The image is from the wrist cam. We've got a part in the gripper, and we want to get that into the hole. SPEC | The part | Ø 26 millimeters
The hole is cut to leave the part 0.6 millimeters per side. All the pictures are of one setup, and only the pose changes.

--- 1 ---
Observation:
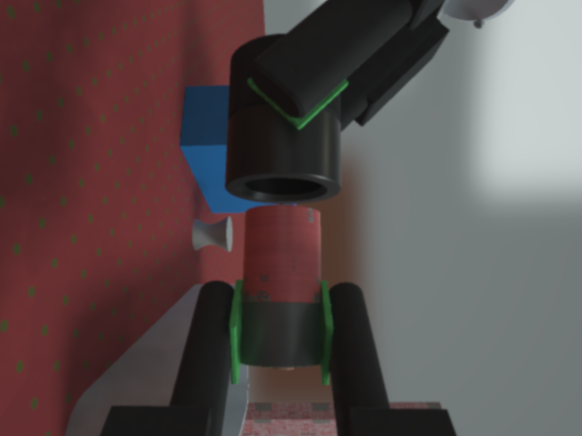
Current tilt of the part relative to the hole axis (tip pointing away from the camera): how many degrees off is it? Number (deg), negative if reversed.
0.0

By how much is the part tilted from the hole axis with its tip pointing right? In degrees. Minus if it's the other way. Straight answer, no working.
0.0

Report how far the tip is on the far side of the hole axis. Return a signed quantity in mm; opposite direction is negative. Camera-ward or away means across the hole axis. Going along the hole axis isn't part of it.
0.0

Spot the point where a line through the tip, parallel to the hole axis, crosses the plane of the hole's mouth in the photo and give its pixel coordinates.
(283, 190)

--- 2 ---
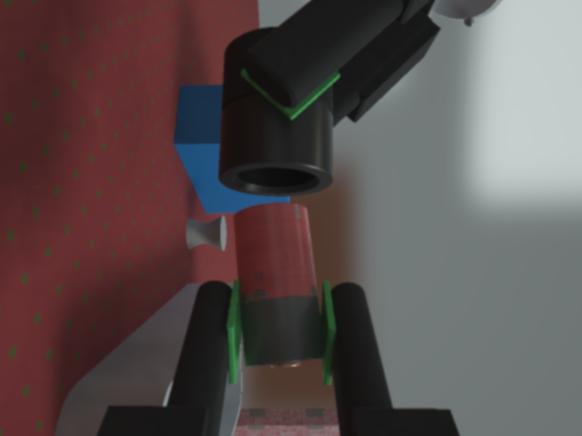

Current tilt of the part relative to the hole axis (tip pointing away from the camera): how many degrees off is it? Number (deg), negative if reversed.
3.7

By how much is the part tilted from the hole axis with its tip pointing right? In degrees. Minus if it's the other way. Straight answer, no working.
-6.9

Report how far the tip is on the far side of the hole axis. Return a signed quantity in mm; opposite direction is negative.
1.6

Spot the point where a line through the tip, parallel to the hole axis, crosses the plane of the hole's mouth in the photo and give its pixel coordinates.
(270, 182)

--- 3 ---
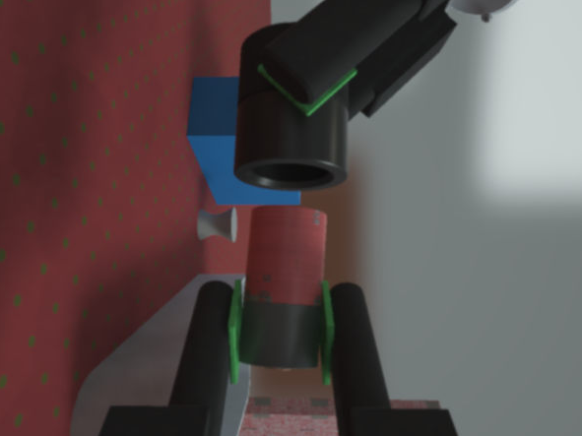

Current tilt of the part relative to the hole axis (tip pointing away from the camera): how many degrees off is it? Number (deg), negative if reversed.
-0.7

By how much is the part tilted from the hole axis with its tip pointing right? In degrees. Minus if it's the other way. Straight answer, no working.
2.4

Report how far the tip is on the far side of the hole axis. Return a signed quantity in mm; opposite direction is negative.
-2.2

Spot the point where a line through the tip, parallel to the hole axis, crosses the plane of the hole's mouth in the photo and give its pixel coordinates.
(290, 175)

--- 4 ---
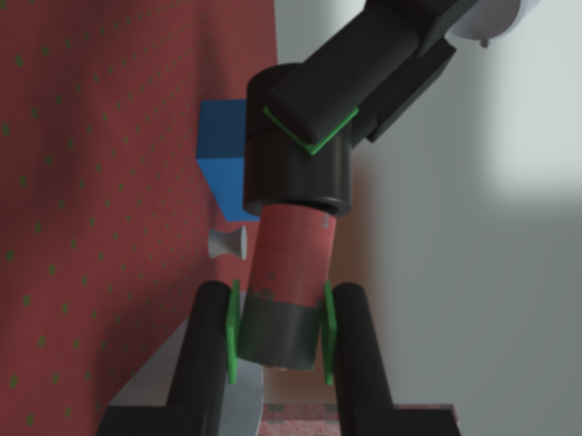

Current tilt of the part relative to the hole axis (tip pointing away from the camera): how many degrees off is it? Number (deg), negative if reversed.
0.2

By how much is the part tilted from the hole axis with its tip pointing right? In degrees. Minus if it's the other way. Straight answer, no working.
8.9

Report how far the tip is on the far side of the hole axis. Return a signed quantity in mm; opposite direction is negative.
-10.9

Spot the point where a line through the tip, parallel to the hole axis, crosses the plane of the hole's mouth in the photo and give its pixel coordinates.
(299, 203)

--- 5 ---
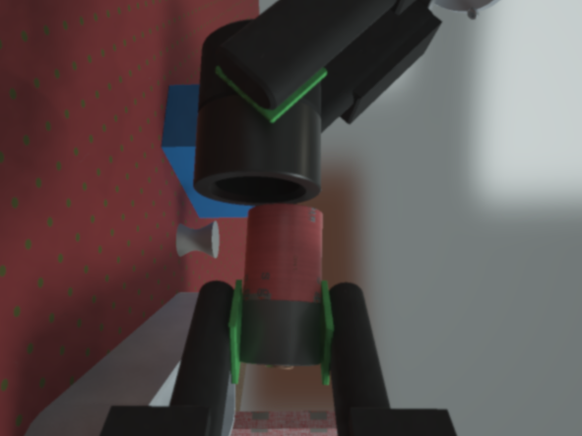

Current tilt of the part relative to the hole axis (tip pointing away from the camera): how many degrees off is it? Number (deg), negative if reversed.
1.1

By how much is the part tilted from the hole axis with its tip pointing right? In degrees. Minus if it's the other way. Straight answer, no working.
1.4

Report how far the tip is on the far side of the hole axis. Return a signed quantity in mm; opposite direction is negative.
15.2

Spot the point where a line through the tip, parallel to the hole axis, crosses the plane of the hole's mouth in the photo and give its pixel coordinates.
(285, 203)

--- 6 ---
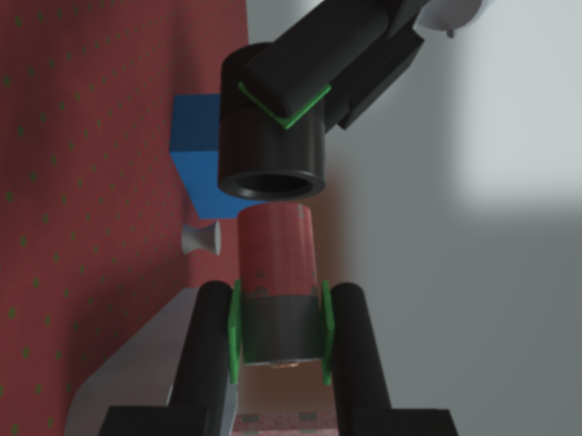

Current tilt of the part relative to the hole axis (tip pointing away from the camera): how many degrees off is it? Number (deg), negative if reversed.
4.9

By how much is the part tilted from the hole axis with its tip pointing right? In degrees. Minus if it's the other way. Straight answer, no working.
-3.8

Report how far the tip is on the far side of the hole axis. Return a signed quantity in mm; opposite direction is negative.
-7.4

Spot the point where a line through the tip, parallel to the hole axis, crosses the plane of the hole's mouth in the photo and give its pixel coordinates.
(273, 181)

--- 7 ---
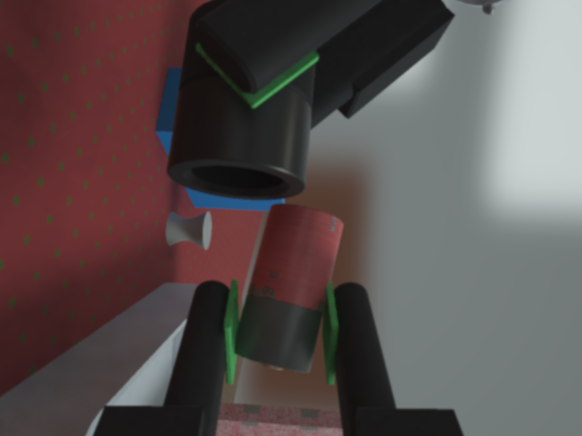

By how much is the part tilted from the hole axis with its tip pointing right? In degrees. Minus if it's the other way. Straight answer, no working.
9.4

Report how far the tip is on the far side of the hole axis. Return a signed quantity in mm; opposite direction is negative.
26.0

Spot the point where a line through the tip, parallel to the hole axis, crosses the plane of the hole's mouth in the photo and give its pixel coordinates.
(307, 209)

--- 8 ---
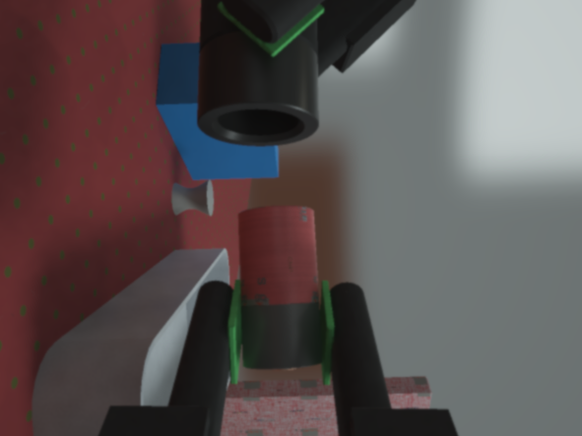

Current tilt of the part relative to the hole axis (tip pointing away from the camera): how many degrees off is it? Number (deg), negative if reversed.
-0.1

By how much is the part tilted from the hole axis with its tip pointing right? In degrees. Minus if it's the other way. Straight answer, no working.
-2.6

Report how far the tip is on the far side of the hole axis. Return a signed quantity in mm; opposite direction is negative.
9.7

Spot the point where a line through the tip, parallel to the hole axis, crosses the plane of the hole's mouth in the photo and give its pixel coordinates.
(275, 137)
